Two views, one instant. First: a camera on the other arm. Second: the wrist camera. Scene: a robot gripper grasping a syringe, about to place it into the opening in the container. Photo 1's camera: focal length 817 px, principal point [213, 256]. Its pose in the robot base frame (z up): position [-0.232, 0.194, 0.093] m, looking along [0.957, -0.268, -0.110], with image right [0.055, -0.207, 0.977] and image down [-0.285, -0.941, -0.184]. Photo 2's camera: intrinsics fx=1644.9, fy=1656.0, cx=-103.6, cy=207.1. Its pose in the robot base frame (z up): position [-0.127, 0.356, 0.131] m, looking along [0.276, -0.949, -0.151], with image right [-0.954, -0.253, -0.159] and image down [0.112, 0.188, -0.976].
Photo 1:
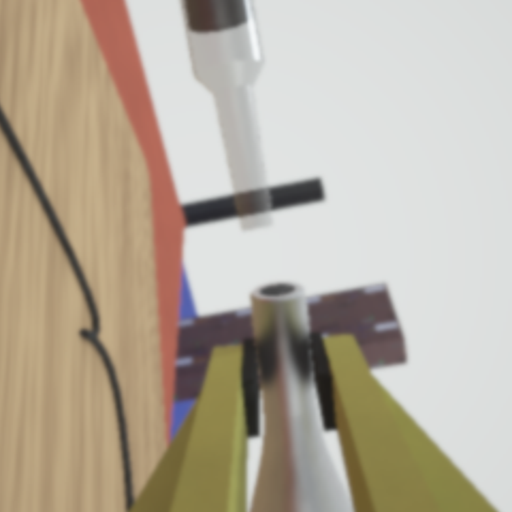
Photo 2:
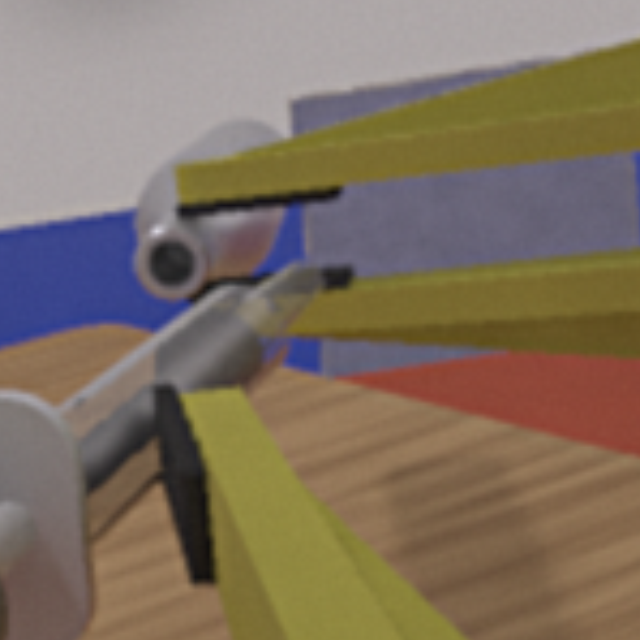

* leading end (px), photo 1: [257, 228]
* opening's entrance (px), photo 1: [277, 290]
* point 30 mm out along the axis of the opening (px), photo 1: [258, 112]
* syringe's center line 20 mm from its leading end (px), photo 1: [233, 91]
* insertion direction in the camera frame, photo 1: [0.12, 0.95, 0.28]
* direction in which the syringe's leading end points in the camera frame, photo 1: [0.18, 0.98, 0.01]
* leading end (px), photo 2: [303, 280]
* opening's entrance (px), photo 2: [171, 263]
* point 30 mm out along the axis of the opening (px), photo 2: [142, 300]
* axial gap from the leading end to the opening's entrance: 15 mm
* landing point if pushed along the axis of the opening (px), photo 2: [307, 262]
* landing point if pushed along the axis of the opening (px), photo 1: [268, 327]
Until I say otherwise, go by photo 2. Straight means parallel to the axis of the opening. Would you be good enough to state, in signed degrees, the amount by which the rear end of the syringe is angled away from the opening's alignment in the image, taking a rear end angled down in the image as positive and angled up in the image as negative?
+6°
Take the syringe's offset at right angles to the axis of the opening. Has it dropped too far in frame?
No
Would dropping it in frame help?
Yes
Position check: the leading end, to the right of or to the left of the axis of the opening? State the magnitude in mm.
17 mm right
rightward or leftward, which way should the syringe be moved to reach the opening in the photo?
leftward
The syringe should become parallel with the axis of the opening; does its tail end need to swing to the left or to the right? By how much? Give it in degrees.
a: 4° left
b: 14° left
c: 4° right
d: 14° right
d
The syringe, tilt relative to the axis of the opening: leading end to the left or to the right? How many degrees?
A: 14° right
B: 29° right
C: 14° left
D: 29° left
A
